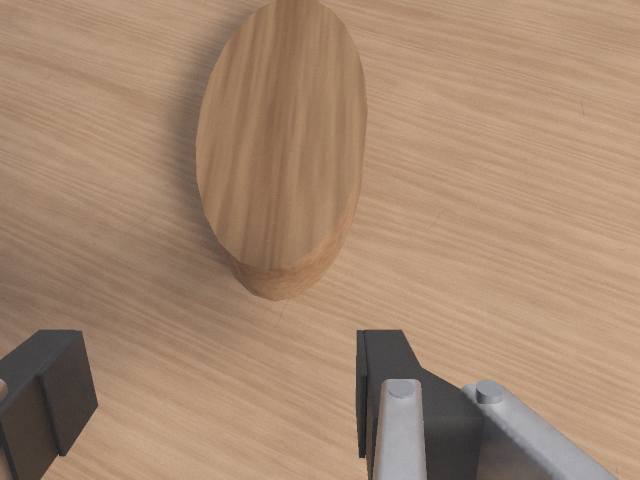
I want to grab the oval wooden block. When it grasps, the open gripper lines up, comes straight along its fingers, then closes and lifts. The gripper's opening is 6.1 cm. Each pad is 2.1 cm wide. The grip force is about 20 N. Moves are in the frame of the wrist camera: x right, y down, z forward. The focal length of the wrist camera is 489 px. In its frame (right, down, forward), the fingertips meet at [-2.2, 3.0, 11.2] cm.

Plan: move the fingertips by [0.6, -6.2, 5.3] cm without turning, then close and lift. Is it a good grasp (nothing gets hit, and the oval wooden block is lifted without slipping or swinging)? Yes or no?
No

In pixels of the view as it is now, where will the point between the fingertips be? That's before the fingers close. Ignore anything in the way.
[272, 143]

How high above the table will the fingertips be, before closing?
4.4 cm

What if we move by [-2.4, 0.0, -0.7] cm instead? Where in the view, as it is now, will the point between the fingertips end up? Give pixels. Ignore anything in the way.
[102, 377]

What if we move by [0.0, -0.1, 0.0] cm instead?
[222, 362]
